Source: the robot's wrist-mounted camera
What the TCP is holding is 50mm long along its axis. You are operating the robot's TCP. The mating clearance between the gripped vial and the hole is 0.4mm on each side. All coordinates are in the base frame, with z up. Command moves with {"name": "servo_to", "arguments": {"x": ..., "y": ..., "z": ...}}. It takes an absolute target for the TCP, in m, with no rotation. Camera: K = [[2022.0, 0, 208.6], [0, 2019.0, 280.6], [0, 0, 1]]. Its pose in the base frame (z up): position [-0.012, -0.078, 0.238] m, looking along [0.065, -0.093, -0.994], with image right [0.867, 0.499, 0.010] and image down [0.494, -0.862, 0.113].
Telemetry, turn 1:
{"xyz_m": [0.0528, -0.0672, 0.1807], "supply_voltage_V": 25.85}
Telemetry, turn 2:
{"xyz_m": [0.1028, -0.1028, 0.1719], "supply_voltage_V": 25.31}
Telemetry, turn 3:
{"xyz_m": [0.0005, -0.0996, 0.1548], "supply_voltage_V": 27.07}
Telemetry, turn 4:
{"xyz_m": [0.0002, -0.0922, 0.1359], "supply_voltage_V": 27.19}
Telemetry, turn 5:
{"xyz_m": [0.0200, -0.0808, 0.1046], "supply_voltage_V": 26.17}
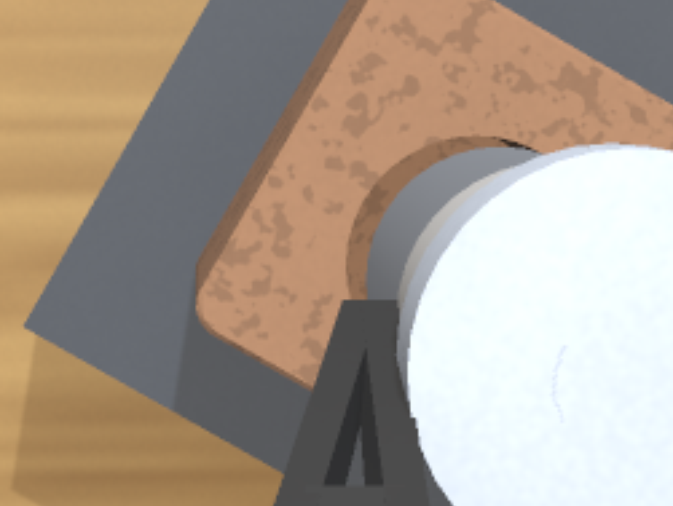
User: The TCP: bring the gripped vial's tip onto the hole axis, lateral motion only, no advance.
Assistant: {"name": "servo_to", "arguments": {"x": 0.0197, "y": -0.0810, "z": 0.1046}}

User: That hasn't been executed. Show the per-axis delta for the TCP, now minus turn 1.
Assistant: [-0.0328, -0.0136, -0.0761]
